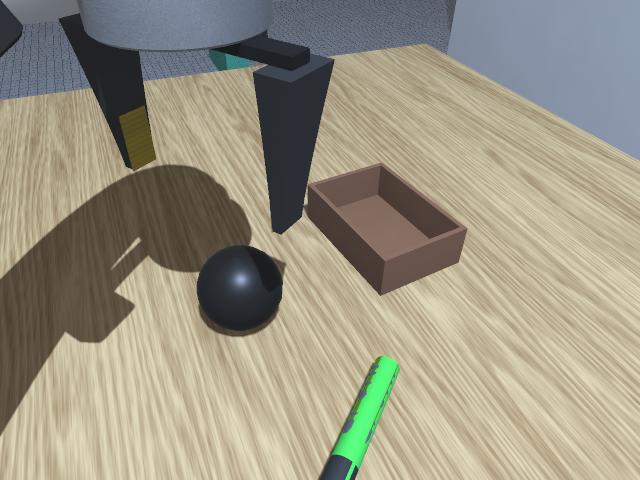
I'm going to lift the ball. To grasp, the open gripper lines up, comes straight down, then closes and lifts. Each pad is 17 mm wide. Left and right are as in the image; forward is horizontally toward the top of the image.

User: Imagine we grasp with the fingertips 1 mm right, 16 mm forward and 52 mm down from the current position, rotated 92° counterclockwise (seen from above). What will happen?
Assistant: The fingers miss it, and close on air.
